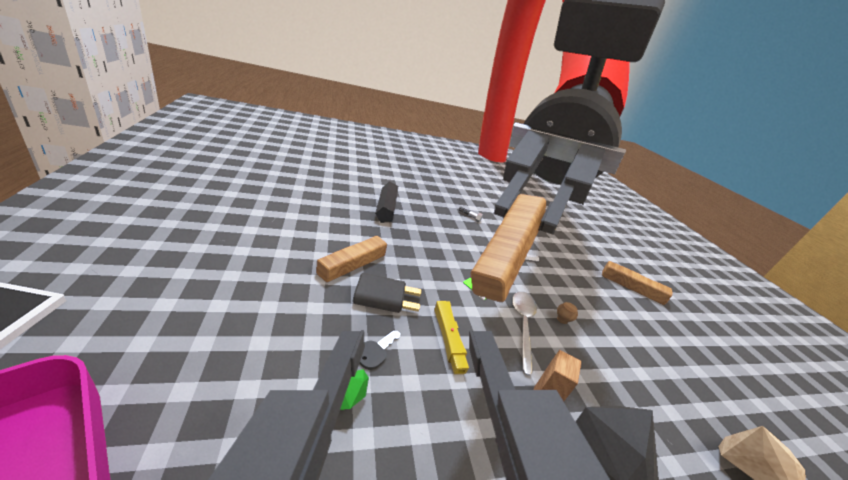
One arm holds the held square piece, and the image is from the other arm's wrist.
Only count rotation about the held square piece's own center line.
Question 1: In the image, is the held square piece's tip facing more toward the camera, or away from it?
Toward
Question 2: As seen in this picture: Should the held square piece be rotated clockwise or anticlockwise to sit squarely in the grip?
Clockwise
